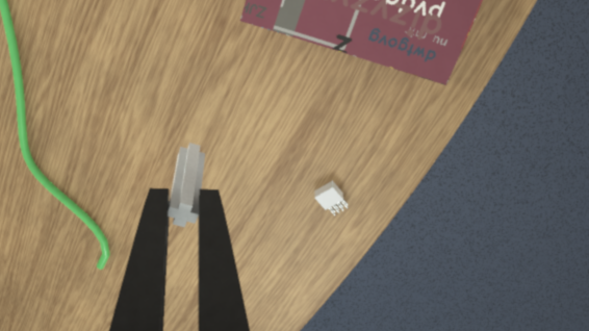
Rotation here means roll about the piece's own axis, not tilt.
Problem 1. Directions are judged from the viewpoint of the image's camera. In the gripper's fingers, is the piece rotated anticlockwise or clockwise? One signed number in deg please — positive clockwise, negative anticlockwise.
15
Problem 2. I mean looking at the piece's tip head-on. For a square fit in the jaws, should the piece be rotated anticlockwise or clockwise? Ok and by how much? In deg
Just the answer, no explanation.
15° clockwise
